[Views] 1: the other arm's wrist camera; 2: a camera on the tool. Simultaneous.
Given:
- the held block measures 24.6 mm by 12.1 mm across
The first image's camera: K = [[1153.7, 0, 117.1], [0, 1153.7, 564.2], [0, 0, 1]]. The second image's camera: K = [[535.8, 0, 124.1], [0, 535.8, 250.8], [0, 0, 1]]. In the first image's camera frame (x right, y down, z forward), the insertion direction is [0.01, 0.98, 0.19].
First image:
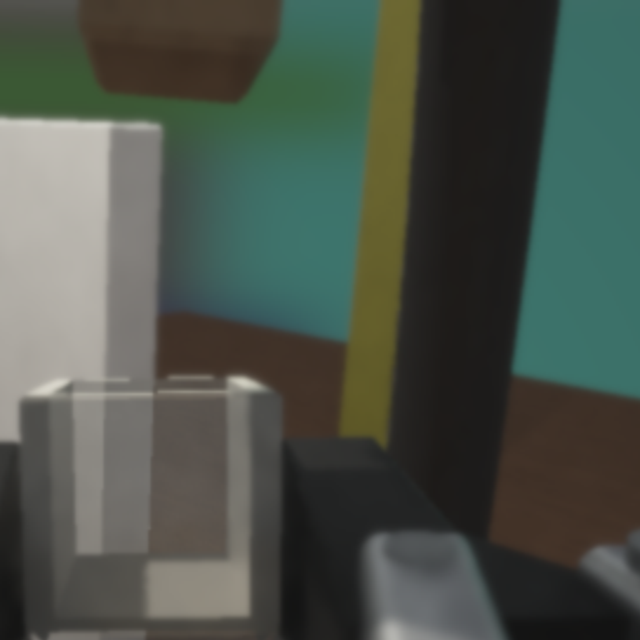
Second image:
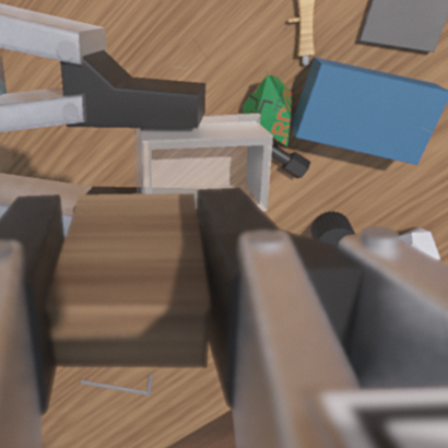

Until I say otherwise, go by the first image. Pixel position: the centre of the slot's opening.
[149, 384]
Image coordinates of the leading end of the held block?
[173, 76]
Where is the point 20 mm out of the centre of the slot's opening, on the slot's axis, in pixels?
[147, 150]
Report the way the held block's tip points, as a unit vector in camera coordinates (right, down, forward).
[-0.08, 0.96, 0.26]
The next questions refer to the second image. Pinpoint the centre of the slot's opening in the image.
[206, 177]
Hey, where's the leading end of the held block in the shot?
[137, 217]
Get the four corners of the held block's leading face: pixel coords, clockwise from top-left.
[83, 196], [190, 195], [189, 238], [87, 239]
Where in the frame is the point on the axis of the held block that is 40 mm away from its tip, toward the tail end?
[128, 332]
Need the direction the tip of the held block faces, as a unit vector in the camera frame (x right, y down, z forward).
[0.05, -0.50, 0.86]
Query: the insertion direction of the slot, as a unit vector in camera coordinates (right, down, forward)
[0.00, -0.41, 0.91]
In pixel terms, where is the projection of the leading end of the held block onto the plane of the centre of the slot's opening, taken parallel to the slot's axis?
[134, 187]
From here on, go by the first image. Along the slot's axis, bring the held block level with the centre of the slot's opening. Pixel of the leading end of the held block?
[174, 394]
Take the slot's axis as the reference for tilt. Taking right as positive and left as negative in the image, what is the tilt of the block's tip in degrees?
-6°
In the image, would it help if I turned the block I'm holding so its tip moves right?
Yes
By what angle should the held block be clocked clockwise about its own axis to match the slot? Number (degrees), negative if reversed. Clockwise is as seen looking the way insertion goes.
0
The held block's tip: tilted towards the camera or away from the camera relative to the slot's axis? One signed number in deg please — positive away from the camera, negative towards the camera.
4
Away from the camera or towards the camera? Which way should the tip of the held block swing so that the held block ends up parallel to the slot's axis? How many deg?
Towards, 4 deg
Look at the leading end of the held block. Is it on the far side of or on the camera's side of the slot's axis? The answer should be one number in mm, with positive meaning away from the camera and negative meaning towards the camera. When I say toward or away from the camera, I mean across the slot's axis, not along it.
-18.5
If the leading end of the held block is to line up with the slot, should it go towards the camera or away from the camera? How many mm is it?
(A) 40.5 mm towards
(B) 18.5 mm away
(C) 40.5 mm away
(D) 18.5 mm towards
B
